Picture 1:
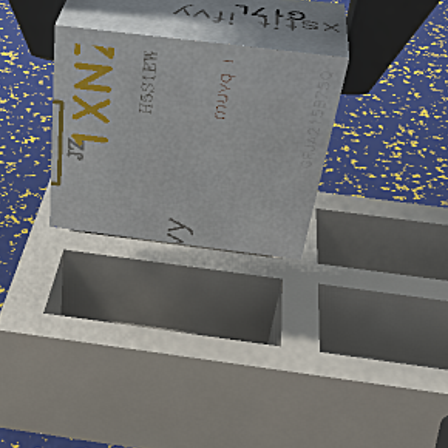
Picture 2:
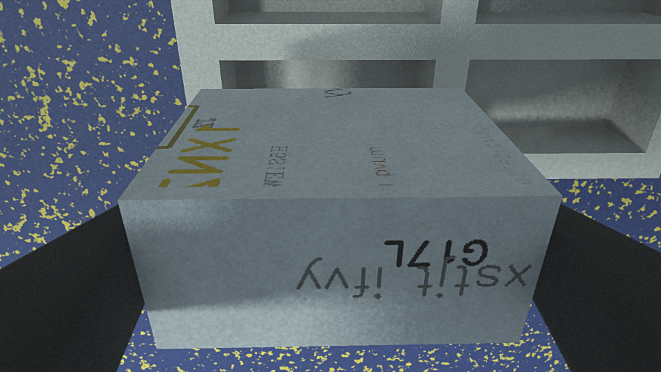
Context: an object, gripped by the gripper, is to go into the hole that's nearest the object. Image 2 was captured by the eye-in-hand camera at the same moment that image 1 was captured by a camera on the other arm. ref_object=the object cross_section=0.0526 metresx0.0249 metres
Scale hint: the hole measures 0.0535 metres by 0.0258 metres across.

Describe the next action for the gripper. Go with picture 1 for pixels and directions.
It's lined up and straight, so guide it straight in.
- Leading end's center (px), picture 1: (179, 210)
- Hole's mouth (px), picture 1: (166, 295)
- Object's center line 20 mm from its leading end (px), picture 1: (190, 127)
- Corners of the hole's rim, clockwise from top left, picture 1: (63, 249), (282, 278), (281, 346), (43, 313)
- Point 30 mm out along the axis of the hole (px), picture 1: (181, 182)
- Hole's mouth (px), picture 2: (328, 110)
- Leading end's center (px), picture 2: (331, 145)
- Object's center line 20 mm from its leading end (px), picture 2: (335, 191)
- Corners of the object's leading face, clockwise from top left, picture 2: (200, 88), (461, 87), (445, 193), (215, 196)
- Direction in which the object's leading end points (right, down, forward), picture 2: [-0.03, -0.49, 0.87]
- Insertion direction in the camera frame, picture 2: [-0.03, -0.48, 0.88]
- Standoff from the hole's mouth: 22.9 mm
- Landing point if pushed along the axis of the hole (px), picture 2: (329, 109)
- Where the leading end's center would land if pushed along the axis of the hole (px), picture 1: (168, 295)

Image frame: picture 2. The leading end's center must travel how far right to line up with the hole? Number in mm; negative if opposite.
-0.3
